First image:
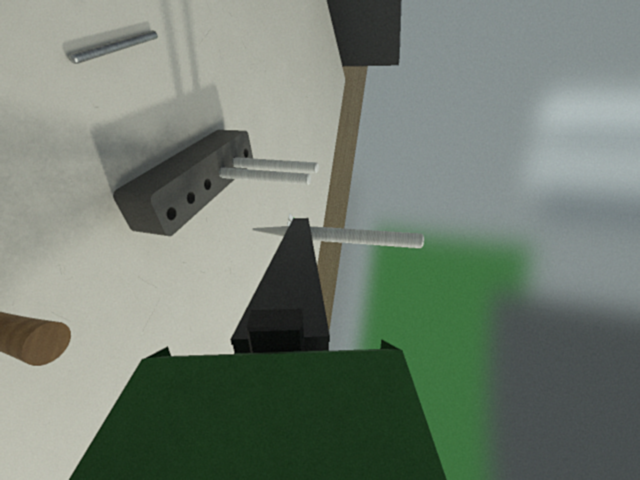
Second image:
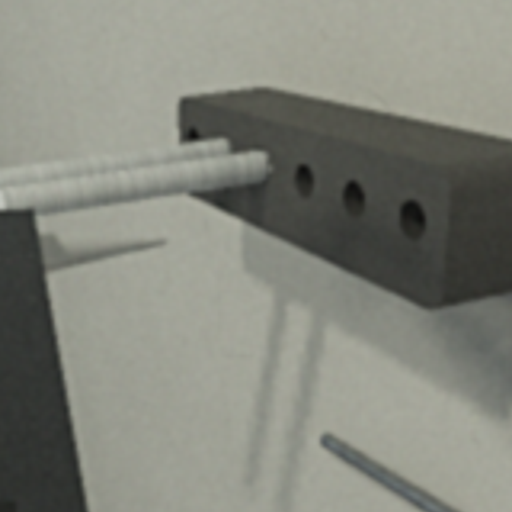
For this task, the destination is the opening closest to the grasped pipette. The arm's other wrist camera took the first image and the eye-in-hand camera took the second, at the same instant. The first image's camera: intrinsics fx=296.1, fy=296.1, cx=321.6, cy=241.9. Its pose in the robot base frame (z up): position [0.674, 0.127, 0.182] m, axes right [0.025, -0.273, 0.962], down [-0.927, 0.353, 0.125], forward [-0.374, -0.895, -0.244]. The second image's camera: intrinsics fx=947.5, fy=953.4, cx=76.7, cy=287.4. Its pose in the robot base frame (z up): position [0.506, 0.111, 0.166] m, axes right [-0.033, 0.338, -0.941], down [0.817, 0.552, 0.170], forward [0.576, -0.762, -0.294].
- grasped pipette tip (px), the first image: [252, 229]
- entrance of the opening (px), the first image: [171, 213]
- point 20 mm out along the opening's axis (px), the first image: [196, 216]
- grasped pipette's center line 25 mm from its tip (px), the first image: [290, 231]
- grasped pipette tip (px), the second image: [166, 240]
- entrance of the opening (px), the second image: [412, 220]
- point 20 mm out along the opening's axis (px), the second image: [335, 234]
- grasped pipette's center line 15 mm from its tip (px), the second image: [94, 247]
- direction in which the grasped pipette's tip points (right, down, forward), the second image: [0.98, -0.11, 0.19]
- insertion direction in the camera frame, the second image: [0.94, -0.17, 0.29]
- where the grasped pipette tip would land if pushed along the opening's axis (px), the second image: [412, 198]
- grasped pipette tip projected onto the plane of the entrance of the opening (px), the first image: [174, 219]

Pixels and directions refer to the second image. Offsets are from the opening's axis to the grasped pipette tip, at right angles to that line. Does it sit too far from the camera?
No.

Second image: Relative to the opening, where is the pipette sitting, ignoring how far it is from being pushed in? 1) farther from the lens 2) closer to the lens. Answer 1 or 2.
2

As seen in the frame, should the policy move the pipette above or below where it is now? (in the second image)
Below

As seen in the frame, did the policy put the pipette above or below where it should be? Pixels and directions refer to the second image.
Above
